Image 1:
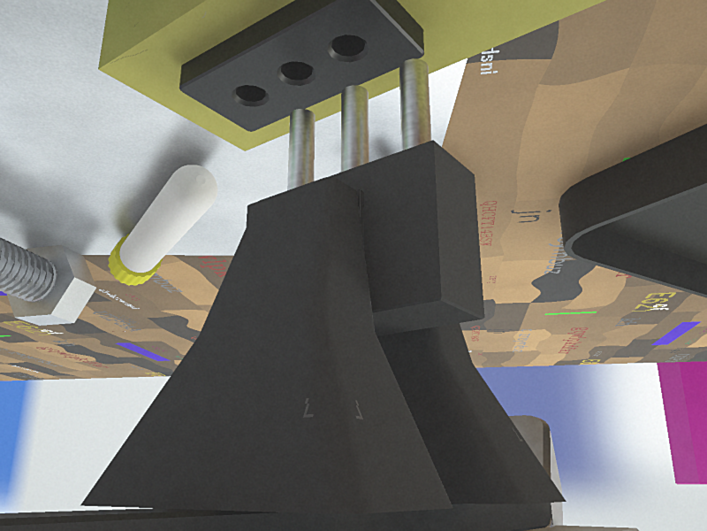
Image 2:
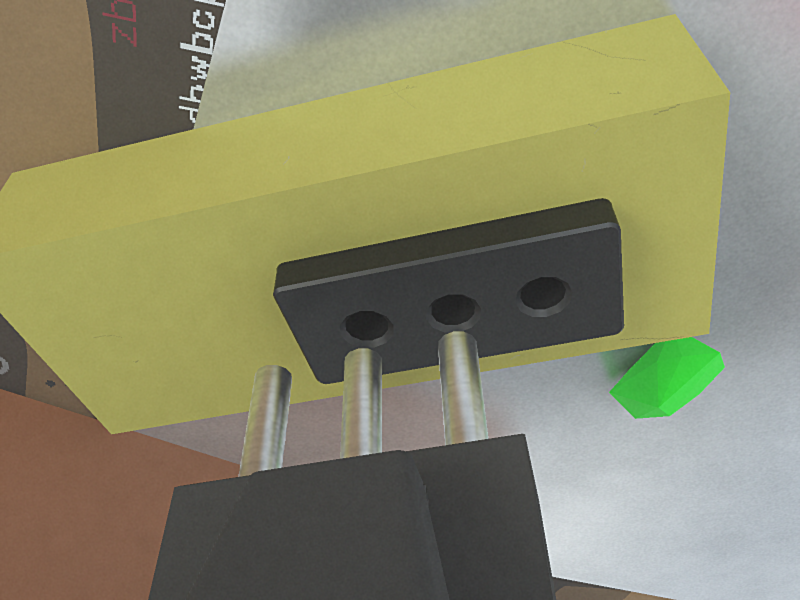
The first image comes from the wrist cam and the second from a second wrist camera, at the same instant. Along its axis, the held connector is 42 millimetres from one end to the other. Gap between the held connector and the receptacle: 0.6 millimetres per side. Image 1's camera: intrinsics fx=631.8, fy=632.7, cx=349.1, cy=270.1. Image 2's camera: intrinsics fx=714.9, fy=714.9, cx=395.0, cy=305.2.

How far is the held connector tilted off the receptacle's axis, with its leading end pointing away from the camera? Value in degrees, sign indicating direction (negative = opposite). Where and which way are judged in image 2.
0
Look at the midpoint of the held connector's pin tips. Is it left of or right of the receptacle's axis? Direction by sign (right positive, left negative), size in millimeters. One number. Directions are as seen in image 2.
-12
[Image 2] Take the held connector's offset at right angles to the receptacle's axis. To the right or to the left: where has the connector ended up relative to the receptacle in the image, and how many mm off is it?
To the left, 12 mm
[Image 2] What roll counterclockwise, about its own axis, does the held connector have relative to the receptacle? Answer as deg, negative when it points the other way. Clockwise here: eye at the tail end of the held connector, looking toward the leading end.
0
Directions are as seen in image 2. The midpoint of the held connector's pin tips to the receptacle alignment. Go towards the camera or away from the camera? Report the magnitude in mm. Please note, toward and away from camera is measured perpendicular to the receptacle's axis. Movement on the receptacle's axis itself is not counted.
0 mm
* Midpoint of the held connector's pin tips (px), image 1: [354, 93]
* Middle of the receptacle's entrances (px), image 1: [296, 73]
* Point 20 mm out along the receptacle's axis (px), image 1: [293, 170]
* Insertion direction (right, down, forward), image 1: [0.00, -0.95, 0.32]
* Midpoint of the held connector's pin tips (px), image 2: [363, 360]
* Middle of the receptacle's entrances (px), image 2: [453, 314]
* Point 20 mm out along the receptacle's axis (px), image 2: [465, 439]
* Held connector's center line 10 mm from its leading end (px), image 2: [361, 426]
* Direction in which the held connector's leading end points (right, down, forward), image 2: [-0.01, -0.70, 0.71]
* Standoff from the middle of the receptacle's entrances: 8 mm
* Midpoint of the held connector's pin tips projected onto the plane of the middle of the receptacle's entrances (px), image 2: [364, 317]
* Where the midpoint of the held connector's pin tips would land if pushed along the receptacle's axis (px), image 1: [354, 56]
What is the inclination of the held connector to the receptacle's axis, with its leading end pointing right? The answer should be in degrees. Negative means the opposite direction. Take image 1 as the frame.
0
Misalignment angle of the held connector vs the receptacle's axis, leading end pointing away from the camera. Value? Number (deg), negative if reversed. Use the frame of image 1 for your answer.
0
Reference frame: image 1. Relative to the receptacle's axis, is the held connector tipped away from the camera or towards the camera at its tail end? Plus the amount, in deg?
0 degrees
